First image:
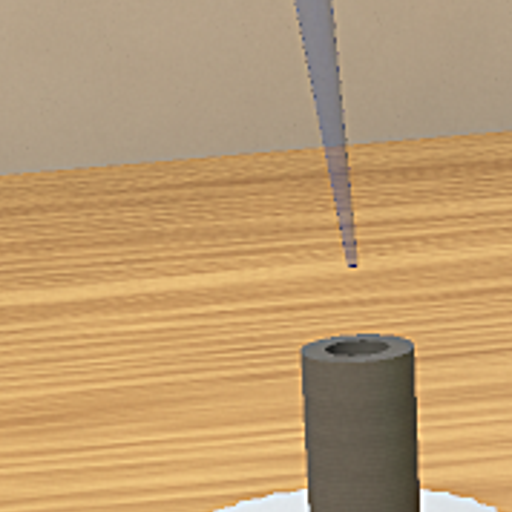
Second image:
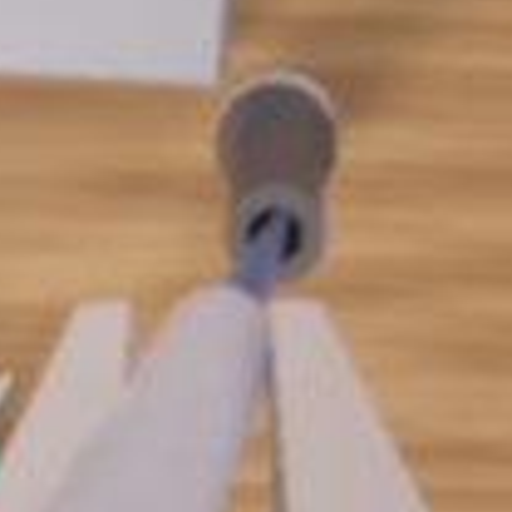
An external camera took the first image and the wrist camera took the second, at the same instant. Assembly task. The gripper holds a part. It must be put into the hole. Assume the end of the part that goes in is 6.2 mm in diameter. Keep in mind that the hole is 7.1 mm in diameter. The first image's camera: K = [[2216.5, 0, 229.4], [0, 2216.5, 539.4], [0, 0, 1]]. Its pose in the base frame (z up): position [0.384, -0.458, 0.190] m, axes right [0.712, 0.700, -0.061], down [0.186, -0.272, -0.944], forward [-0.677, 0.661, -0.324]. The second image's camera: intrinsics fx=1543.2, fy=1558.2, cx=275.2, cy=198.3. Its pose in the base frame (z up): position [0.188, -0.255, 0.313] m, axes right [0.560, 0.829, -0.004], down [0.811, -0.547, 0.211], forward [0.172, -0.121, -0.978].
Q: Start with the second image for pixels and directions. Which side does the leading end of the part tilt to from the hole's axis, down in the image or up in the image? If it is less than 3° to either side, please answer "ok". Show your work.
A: Leading end at (283, 214)
50 mm back along its center line: (226, 329)
If it were straight, that would be at (284, 345)
The difference has a component of 15.4 px up in the image
At about 11.45 px/mm, that's 15.4 / 11.45 = 1.3 mm
Its tail end leans asin(1.3 / 50) = 1° that way, so its leading end points down in the image
=> ok
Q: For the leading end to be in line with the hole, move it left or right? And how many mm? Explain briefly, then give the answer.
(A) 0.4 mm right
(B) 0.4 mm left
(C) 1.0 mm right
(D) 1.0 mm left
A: Leading end at (283, 214), hole at (274, 235)
Gap along the axis ≈ 8.2 mm
Pushed straight in, it lands at (283, 199)
Its miss has a component of 8.5 px right
Scale that way ≈ 8.22 px/mm
Offset = 8.5 / 8.22 = 1.0 mm
=> D
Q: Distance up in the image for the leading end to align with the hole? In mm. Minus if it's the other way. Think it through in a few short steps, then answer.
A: Leading end at (283, 214), hole at (274, 235)
Gap along the axis ≈ 8.2 mm
Pushed straight in, it lands at (283, 199)
Its miss has a component of 36.7 px up in the image
Scale that way ≈ 8.09 px/mm
Offset = 36.7 / 8.09 = 4.5 mm
=> -4.5
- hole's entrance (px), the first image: (357, 347)
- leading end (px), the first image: (352, 266)
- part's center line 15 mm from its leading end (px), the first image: (333, 132)
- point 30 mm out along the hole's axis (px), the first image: (345, 72)
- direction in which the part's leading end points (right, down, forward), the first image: [0.16, 0.94, 0.31]
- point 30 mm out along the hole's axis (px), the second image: (273, 304)
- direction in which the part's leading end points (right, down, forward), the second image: [0.10, -0.18, 0.98]
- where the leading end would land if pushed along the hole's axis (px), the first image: (356, 337)
